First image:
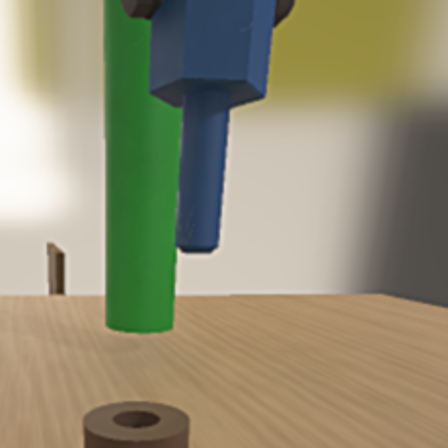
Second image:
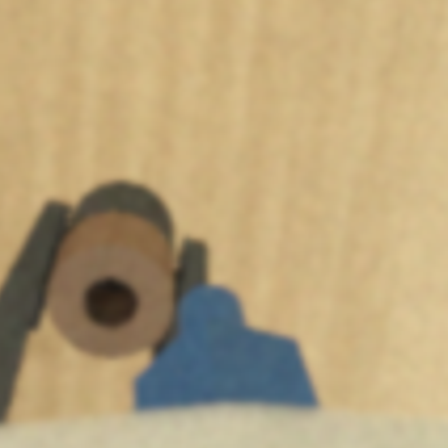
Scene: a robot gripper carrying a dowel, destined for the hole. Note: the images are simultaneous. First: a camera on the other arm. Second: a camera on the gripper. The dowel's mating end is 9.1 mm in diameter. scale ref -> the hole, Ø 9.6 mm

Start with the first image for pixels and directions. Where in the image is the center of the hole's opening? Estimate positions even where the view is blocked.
[136, 418]
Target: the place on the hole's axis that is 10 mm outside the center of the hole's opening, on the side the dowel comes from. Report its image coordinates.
[136, 370]
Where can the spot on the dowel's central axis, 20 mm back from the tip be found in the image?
[203, 146]
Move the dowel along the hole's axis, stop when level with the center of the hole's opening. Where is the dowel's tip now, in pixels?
[190, 393]
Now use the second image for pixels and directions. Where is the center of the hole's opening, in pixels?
[110, 303]
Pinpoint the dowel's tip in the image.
[210, 310]
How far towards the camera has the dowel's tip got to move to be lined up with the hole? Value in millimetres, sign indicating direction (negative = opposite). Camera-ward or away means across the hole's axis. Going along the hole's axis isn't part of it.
-12.8
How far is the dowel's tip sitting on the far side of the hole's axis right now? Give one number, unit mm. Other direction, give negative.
-12.8
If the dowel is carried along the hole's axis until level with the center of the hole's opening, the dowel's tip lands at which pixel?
[206, 239]
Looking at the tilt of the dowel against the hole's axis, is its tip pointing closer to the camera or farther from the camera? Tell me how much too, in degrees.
2° farther
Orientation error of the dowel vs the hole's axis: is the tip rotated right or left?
left
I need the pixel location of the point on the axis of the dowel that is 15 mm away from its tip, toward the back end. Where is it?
[217, 352]
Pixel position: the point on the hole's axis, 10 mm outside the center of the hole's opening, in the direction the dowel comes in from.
[106, 326]
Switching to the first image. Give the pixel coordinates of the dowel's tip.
[196, 253]
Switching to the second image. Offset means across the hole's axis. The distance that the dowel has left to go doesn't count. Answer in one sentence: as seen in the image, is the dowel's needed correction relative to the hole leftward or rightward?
Its needed correction is leftward.
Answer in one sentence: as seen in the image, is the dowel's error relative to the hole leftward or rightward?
Its error is rightward.
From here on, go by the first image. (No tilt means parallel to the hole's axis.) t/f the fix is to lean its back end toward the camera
true
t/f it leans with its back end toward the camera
false
